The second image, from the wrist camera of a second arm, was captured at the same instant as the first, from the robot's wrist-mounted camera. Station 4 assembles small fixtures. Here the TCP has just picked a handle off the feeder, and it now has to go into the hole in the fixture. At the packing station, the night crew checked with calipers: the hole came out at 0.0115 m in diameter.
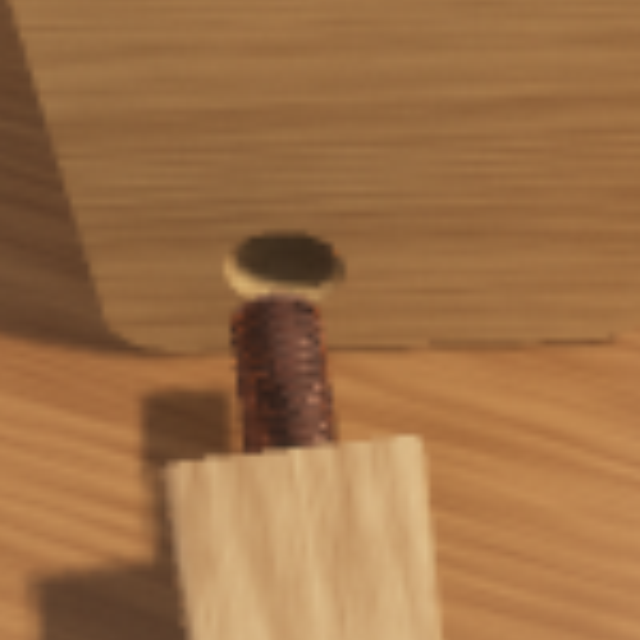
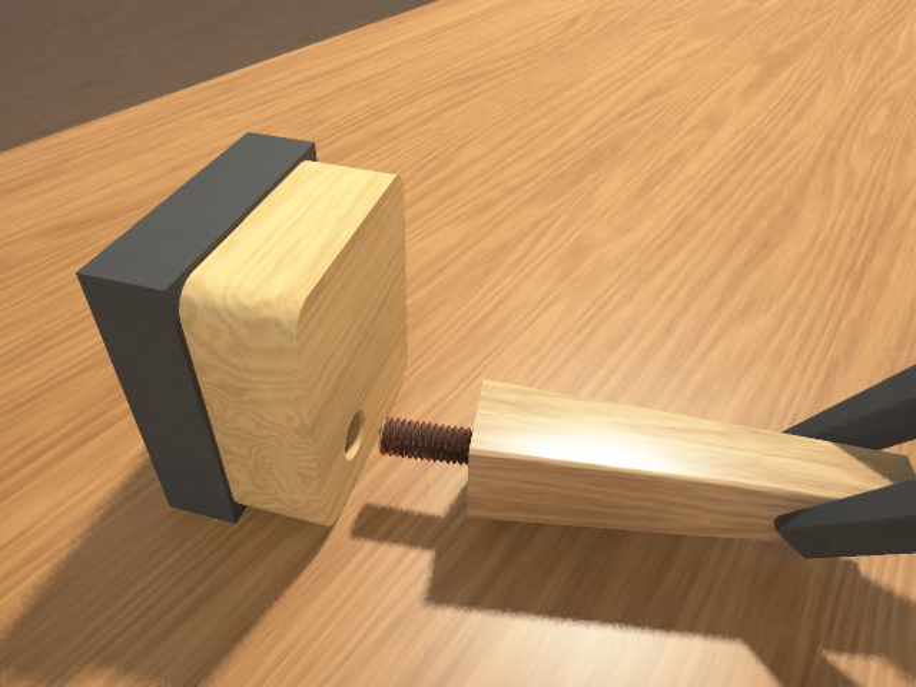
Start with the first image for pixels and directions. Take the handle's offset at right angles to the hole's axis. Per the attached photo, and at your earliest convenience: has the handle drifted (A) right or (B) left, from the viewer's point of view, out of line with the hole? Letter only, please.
B
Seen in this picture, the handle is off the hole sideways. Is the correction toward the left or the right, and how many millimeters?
Toward the right, 1 mm
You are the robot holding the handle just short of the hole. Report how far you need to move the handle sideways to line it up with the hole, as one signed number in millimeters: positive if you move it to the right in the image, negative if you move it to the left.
+1 mm
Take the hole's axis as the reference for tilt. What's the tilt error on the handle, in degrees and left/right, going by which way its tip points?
6° left
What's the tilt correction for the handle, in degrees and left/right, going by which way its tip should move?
6° right
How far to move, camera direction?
3 mm away from the camera.
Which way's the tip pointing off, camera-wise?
Away from the camera.
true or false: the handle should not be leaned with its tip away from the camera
true
